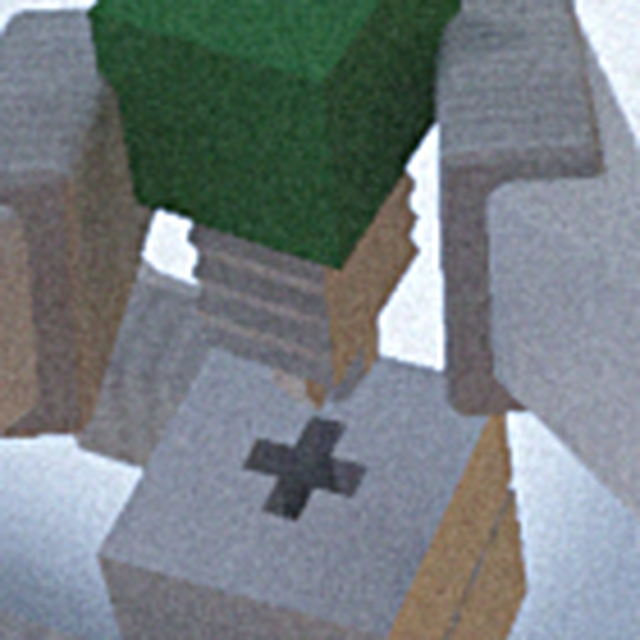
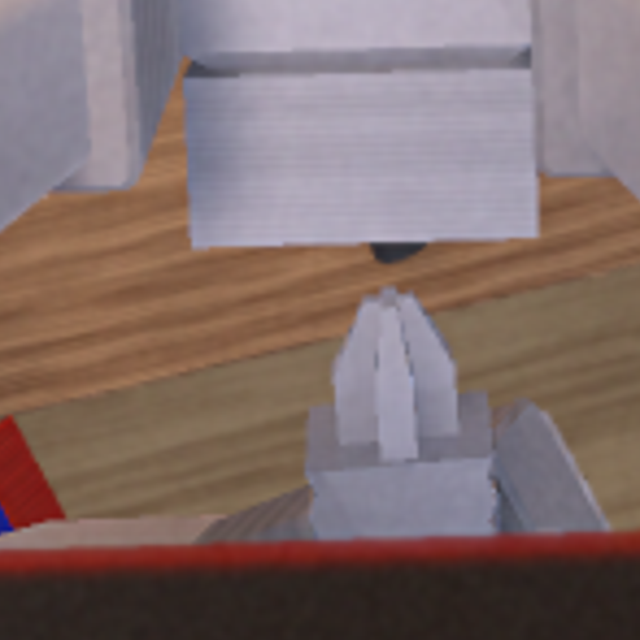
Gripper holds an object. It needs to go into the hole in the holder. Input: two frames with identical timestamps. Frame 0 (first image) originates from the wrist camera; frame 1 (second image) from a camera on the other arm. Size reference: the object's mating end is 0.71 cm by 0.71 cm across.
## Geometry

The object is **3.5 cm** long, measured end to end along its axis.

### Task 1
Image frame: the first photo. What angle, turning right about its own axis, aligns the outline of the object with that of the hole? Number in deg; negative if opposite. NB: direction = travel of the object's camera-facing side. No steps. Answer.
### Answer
3
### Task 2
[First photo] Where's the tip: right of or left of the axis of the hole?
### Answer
Right
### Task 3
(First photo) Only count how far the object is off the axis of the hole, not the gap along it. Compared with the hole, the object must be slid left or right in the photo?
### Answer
Left
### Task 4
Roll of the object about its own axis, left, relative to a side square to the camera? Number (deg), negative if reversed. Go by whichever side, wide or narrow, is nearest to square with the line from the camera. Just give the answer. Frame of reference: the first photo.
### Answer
32
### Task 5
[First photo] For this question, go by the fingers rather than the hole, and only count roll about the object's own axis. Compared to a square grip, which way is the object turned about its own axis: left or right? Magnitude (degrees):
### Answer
Left, 26 degrees
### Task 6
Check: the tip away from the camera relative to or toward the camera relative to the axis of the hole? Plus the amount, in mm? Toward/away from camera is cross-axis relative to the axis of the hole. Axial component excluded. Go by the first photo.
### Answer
Toward, 0.8 mm
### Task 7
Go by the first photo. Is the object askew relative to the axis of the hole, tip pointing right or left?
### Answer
Left
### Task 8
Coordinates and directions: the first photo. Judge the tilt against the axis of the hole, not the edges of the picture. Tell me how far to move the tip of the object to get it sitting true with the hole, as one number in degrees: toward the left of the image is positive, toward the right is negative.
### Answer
-3°
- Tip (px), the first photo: [323, 391]
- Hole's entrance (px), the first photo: [304, 467]
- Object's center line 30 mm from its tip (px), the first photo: [284, 20]
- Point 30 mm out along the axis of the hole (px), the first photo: [233, 128]
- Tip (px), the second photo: [389, 297]
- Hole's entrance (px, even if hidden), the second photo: [375, 184]
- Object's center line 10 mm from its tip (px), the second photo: [400, 453]
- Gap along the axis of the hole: 7.7 mm
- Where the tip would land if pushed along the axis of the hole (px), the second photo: [384, 172]
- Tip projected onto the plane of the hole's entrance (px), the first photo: [339, 470]
